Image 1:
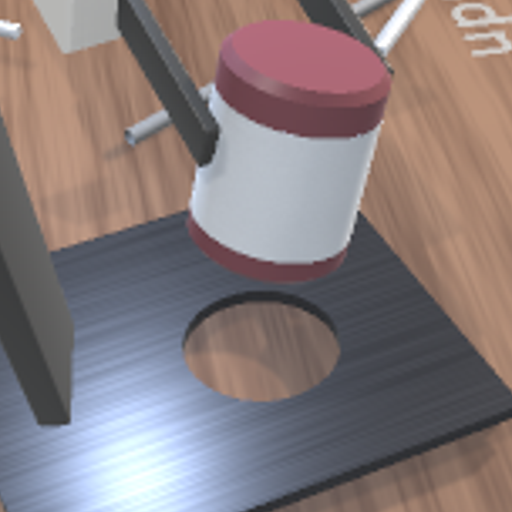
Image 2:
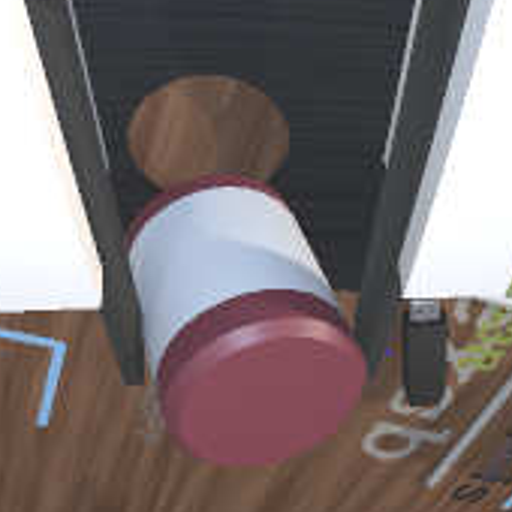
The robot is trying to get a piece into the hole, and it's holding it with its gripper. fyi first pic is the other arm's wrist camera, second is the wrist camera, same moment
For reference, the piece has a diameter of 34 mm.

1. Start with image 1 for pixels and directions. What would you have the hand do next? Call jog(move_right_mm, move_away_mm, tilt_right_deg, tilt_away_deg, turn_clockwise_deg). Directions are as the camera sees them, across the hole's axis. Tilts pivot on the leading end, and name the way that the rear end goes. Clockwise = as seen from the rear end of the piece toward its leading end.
jog(-1.2, 1.4, -12, -8, 0)

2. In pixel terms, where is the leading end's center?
[265, 242]

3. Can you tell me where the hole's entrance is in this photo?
[261, 343]

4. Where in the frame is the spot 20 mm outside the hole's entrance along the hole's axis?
[260, 278]

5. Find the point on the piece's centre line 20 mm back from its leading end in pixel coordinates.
[284, 161]

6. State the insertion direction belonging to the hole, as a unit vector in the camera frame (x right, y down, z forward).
[0.00, 0.69, 0.72]

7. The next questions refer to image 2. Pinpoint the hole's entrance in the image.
[208, 146]

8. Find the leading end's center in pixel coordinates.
[207, 242]

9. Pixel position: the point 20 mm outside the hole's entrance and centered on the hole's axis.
[206, 199]

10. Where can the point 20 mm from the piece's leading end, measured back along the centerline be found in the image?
[233, 308]

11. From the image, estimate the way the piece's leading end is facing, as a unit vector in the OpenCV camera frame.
[-0.25, -0.69, 0.68]

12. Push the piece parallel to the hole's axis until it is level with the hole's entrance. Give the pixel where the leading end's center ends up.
[210, 152]

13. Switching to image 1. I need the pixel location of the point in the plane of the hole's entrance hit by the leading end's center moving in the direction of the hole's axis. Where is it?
[266, 347]

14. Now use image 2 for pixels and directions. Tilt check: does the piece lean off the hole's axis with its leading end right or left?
left
